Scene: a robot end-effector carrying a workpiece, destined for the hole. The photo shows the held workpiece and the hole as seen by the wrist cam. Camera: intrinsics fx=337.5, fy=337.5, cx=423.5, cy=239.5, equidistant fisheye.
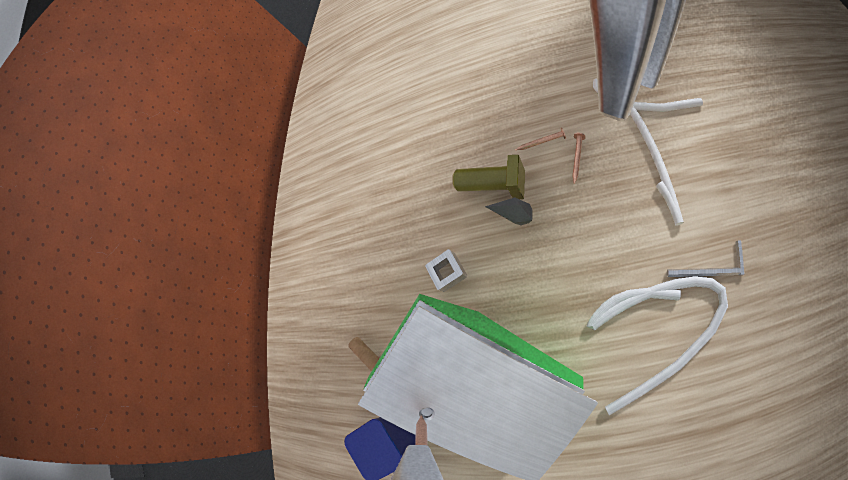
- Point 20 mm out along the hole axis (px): [427, 439]
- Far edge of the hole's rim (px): [426, 418]
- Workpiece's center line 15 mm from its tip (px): [421, 438]

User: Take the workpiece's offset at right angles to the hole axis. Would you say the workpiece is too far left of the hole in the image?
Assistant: Yes

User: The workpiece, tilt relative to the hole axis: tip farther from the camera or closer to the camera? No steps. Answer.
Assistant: Closer

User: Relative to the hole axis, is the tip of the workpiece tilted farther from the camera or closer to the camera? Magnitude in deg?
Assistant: Closer, 8.0°
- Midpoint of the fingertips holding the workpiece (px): [418, 466]
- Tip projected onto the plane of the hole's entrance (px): [421, 414]
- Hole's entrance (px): [426, 414]
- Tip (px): [421, 415]
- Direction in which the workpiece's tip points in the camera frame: [-0.01, -0.12, 0.99]
